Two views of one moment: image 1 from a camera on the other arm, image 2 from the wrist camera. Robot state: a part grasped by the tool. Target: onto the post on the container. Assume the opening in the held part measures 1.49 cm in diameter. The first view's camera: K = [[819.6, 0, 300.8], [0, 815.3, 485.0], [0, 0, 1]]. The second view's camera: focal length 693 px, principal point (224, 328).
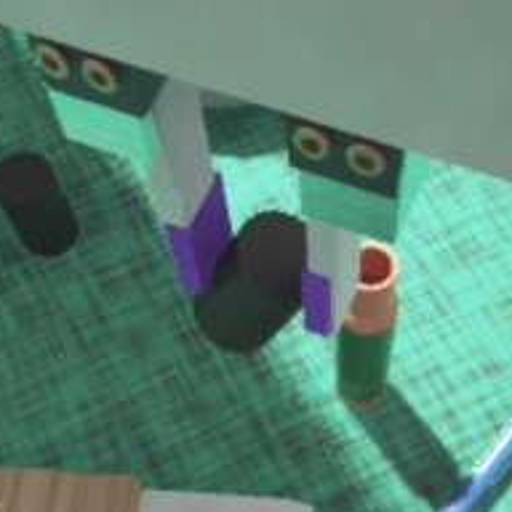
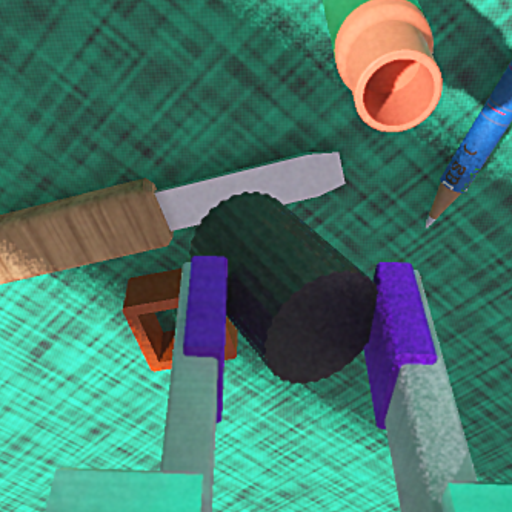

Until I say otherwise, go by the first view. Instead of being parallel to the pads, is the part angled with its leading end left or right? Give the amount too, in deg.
26° left
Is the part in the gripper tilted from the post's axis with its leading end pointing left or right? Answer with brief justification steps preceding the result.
Leading end at (234, 313)
20 mm back along its center line: (267, 274)
If it were straight, that would be at (224, 264)
The difference has a component of 42.1 px right
At about 4.66 px/mm, that's 42.1 / 4.66 = 9.0 mm
Its rear end leans asin(9.0 / 20) = 27° that way, so its leading end points left
=> Left
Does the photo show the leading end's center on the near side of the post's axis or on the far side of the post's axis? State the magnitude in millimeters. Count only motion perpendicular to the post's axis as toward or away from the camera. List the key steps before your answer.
The first view: leading end at (234, 313), post at (370, 266)
The second view: leading end at (241, 244), post at (398, 93)
Let g be the gap along the axis, d the offset away from the first view's camera, and s the offset to the right in the first view
s ≈ -33.5 mm
In the first view it looks -12.9 mm out along the axis: 0.56 g + 0.82 d + 0.12 s = -12.9
In the second view it looks 13.6 mm out along the axis: 0.46 g - 0.89 d + 0.04 s = 13.6
Solving: g = 5.0 mm, d = -14.2 mm
=> 14.2 mm to the near side
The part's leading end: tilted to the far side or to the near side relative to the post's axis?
Far side
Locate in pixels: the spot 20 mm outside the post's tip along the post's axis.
(374, 215)
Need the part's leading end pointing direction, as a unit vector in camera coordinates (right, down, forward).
[-0.43, 0.24, 0.87]
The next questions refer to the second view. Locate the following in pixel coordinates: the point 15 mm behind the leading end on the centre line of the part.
(280, 285)
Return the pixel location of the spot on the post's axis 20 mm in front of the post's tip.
(420, 157)
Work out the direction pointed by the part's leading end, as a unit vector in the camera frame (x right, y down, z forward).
[-0.42, -0.54, 0.73]
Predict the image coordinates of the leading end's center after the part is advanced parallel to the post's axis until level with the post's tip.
(241, 227)
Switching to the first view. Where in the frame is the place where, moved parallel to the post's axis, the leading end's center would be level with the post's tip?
(236, 324)
